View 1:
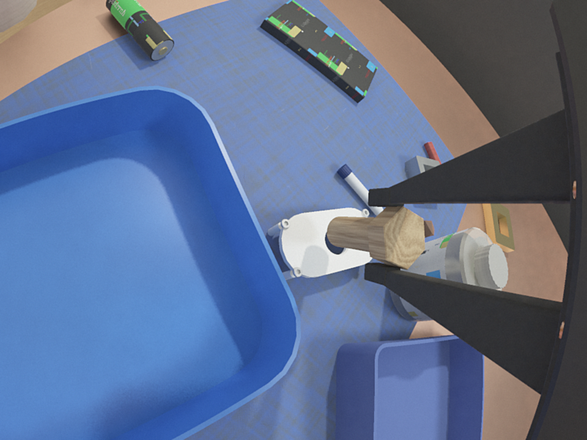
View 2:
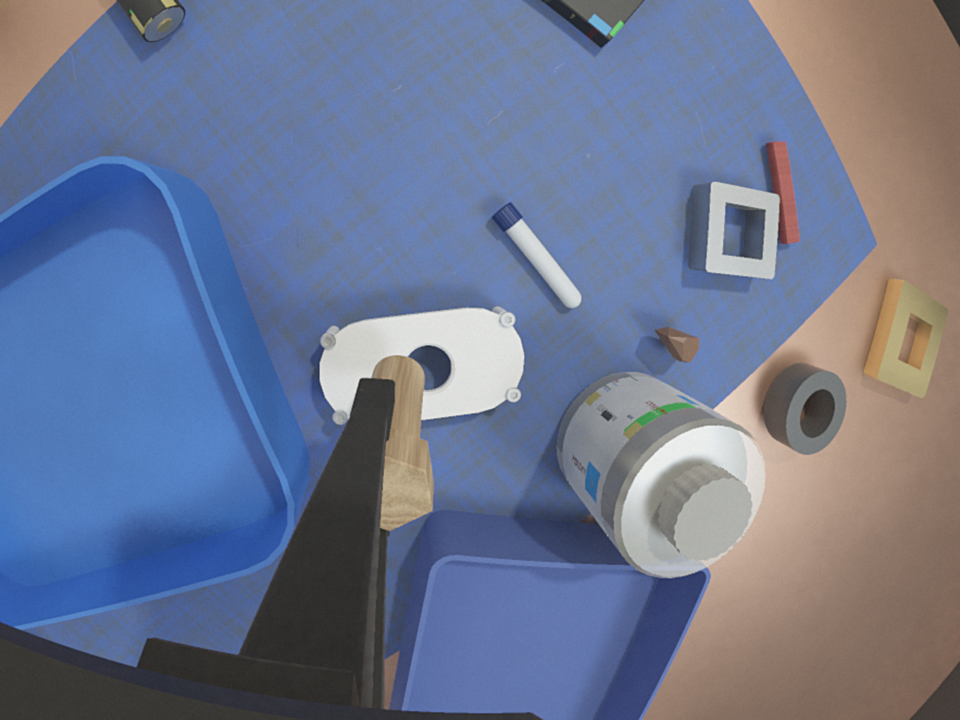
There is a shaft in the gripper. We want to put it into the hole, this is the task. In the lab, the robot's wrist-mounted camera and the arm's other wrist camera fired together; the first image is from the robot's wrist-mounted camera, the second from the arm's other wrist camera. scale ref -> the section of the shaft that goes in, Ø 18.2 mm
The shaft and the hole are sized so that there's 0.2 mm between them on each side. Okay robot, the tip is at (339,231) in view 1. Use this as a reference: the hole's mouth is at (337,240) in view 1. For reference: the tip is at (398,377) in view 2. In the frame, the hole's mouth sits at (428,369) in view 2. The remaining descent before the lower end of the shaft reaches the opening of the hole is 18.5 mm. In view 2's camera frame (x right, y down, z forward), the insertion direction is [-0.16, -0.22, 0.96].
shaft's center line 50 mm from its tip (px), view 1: (396,237)
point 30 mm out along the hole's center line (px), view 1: (367,228)
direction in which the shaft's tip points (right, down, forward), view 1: [-0.41, -0.03, 0.91]
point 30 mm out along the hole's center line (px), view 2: (434,390)
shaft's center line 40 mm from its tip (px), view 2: (386,453)
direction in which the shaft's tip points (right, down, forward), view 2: [-0.03, -0.51, 0.86]
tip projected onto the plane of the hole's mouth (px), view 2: (397,365)
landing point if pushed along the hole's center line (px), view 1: (322,238)

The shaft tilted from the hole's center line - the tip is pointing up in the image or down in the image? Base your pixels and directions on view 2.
up

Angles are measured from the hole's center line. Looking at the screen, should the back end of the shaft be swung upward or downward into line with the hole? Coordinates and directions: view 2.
upward

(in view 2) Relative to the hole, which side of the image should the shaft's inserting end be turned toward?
Left

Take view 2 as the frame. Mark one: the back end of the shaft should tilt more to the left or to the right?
right

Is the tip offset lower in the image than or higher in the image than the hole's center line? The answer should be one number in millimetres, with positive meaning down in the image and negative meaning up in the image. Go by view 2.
-1.9

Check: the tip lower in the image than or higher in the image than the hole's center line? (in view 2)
higher
